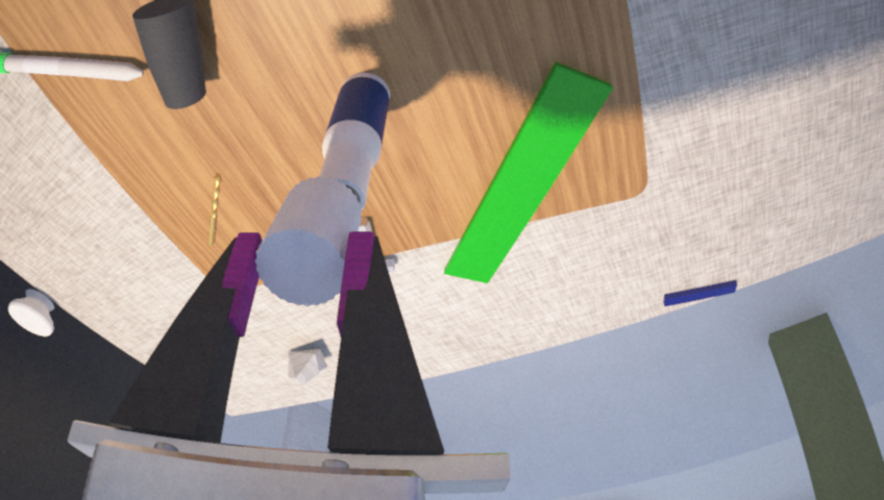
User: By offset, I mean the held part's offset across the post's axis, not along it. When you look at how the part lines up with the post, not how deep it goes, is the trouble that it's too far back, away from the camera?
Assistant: No
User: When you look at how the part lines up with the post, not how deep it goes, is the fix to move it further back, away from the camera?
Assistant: Yes
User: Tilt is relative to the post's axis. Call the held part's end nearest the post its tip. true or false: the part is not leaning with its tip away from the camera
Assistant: false
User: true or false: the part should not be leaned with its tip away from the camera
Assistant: true
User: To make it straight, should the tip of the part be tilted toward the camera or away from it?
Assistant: The tip should be tilted 15° toward the camera.
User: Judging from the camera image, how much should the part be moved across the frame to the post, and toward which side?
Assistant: 4.4 mm toward the right
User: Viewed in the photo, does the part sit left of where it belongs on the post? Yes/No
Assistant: Yes
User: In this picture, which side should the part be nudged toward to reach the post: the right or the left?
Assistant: It should be nudged toward the right.
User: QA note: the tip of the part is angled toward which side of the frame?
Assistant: Right
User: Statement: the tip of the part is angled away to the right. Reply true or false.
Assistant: true
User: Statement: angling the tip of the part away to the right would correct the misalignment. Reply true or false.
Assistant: false
